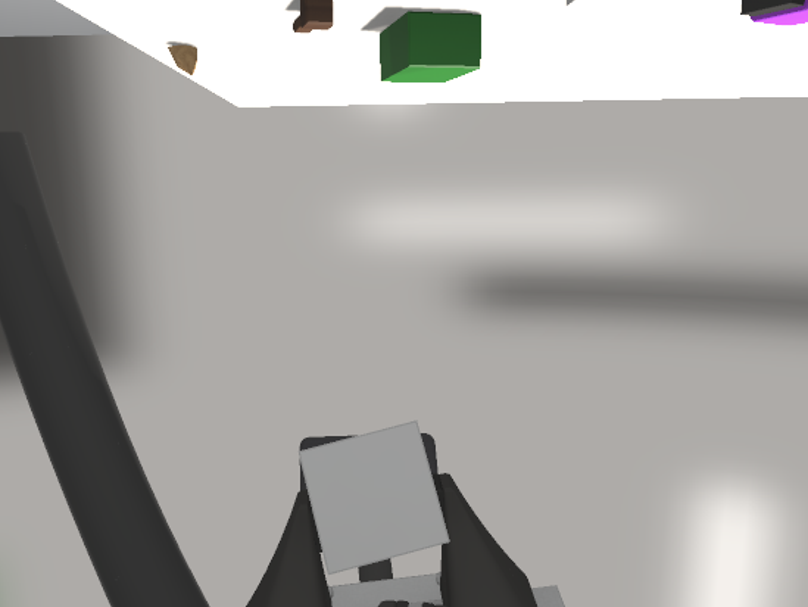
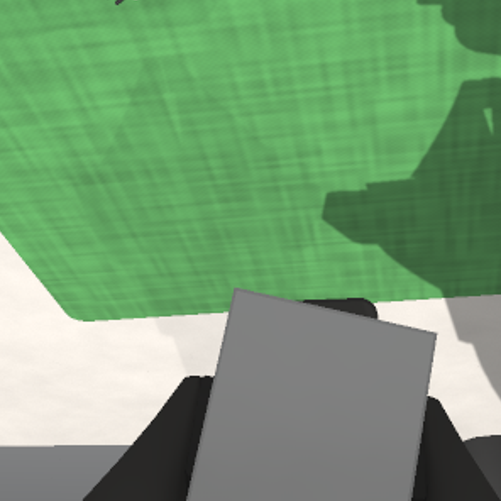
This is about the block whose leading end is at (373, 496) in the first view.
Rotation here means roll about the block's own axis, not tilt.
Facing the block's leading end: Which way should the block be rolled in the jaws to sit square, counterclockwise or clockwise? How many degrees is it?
Clockwise, 8°

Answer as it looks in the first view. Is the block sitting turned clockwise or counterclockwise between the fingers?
Counterclockwise

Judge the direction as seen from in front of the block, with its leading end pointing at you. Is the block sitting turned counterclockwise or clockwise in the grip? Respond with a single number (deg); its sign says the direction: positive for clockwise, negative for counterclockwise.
-8
